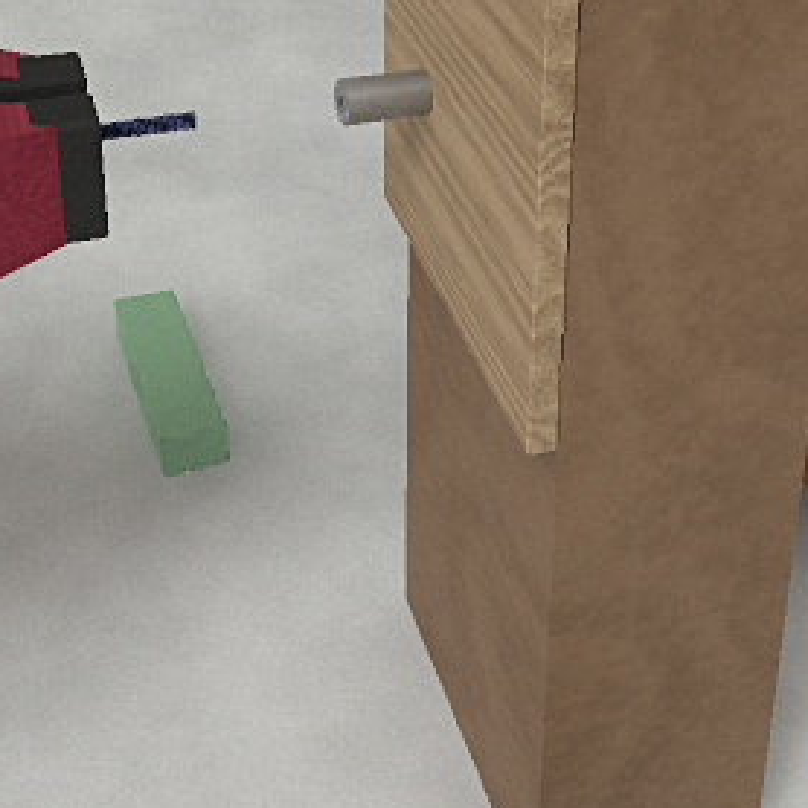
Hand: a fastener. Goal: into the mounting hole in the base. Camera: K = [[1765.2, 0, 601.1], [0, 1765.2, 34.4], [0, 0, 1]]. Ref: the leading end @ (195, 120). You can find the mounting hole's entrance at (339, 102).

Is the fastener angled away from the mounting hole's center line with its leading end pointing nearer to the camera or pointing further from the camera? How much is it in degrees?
Can't tell exactly from this view: somewhere between 28° nearer and 9° further. I'd look again from closer, or from another side.
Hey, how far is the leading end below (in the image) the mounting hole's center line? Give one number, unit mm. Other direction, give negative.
0
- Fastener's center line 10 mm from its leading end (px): (128, 128)
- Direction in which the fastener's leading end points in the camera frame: [0.93, -0.11, 0.36]
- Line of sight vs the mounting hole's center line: 78°
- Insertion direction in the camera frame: [0.93, -0.11, 0.36]
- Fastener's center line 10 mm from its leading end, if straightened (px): (129, 128)
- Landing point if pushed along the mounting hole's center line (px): (339, 101)
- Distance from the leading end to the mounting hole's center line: 0 mm
